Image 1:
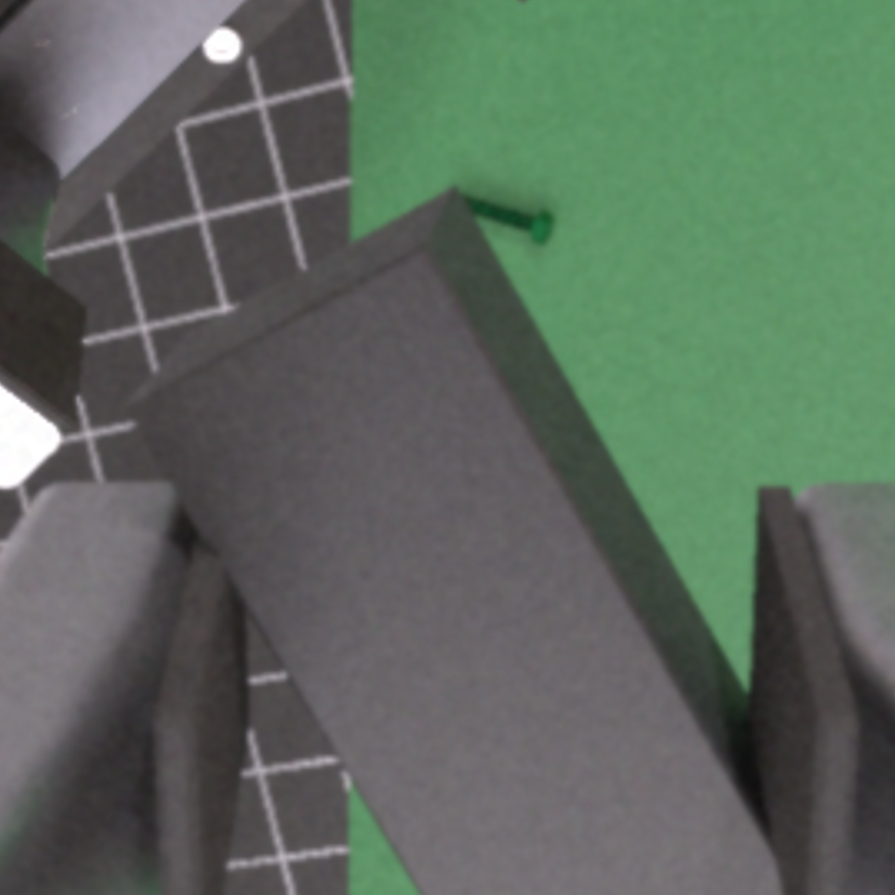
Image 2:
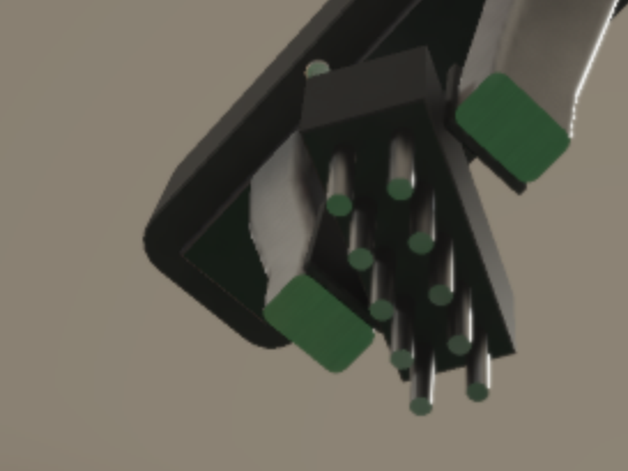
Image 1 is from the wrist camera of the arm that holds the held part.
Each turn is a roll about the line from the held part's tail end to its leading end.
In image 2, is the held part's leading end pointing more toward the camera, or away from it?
Toward

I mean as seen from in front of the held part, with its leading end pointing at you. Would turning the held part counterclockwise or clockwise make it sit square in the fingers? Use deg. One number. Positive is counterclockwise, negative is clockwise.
29.8

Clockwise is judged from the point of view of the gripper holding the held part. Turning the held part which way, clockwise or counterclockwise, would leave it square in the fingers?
Clockwise
